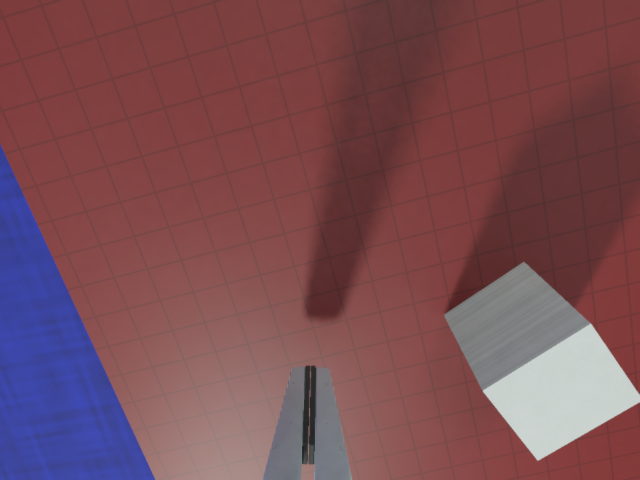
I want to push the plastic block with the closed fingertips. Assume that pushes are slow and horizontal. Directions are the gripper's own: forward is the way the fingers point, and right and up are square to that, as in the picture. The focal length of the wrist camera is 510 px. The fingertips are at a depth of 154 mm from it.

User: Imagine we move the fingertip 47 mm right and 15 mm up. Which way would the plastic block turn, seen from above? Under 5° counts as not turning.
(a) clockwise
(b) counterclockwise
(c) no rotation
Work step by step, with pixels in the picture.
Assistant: The push goes from (310, 373) to (471, 332).
In the picture, it goes mostly right.
The center of mass is at (530, 352). Projected to the push's height, it's at (519, 337).
The push's line passes above the center of mass.
Pushing right, above the center of mass, turns it clockwise.
Answer: a

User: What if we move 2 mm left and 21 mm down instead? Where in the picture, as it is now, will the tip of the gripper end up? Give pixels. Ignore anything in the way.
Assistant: (302, 431)
